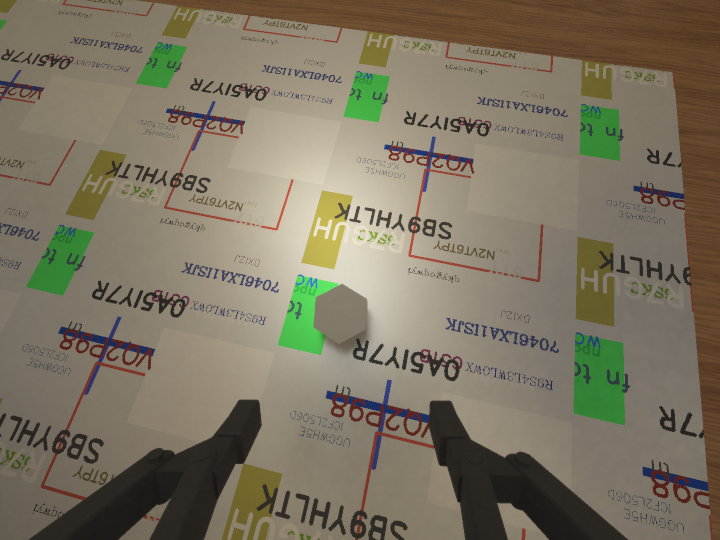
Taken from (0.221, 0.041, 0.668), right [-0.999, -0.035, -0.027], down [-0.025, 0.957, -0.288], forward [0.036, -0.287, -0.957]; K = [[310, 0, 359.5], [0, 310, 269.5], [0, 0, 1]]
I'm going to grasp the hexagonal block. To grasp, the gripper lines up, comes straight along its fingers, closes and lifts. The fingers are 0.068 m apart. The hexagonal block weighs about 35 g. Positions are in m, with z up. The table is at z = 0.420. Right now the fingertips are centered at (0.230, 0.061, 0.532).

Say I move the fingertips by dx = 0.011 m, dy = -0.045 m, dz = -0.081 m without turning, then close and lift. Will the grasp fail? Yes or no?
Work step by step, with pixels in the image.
Open fingertips: (292, 324) and (389, 324)
Their height above the table: 0.031 m
Way in: clear.
The fingers overlap it by 0.006 m from their tips.
Width at the pads: 0.036 m
Once gripped, the pads press on it head-on.
Weight: about 35 g
Center of mass: (342, 316)
The pads can hold that.
Answer: No
